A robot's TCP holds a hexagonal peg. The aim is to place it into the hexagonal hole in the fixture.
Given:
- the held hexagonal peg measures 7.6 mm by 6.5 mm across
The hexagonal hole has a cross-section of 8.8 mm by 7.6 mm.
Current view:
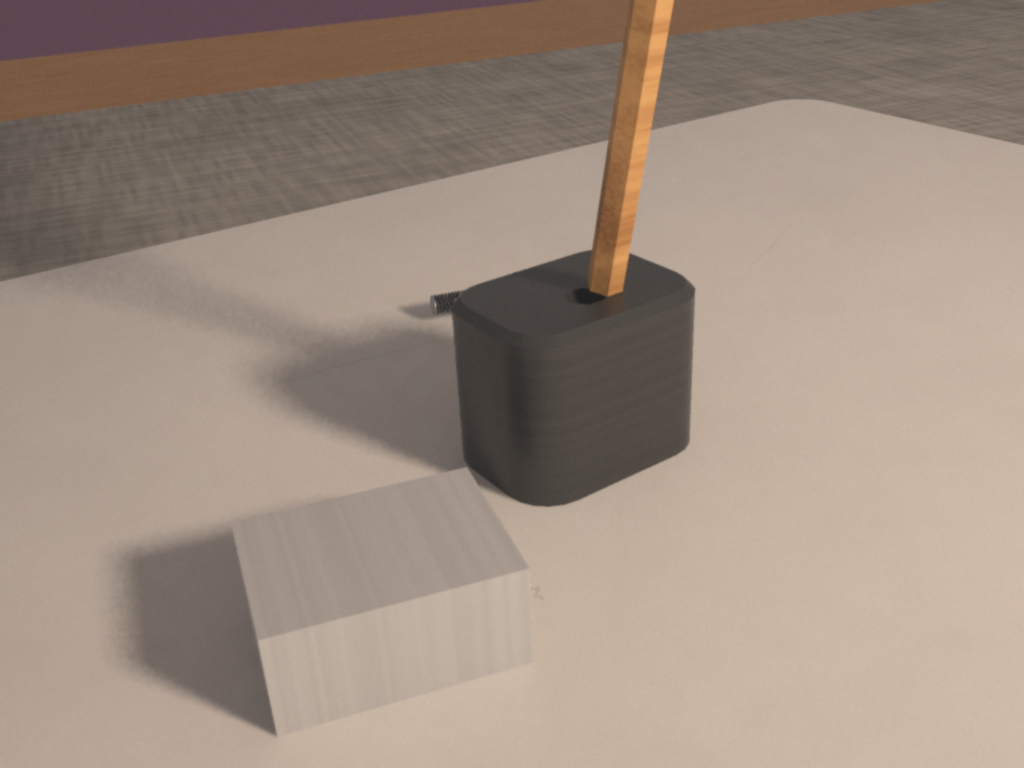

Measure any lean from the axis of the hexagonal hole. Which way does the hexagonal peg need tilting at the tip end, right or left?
Right
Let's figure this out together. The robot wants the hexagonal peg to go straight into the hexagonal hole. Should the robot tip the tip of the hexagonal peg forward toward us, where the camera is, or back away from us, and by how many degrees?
Forward toward us, 10.8 degrees.
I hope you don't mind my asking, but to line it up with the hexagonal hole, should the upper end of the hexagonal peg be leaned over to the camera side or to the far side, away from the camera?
Far side
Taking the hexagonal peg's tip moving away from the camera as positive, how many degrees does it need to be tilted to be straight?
-10.8°
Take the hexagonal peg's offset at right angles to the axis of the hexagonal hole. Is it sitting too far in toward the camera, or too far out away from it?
Too far out away from it
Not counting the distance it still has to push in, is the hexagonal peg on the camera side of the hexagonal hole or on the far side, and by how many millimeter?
On the far side, 3.0 mm.
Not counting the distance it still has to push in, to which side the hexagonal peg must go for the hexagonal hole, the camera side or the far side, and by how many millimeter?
To the camera side, 3.0 mm.
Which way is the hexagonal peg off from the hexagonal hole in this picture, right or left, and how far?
Right, 3.9 mm
